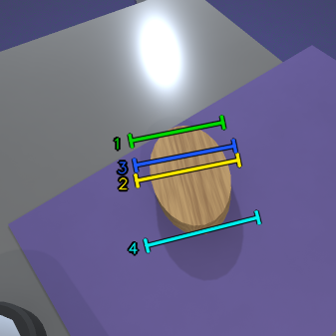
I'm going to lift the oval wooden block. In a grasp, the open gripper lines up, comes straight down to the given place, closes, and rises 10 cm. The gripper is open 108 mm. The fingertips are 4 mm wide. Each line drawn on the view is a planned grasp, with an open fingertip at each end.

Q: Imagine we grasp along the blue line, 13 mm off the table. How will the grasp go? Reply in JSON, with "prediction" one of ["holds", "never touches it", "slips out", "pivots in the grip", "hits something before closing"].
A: {"prediction": "holds"}
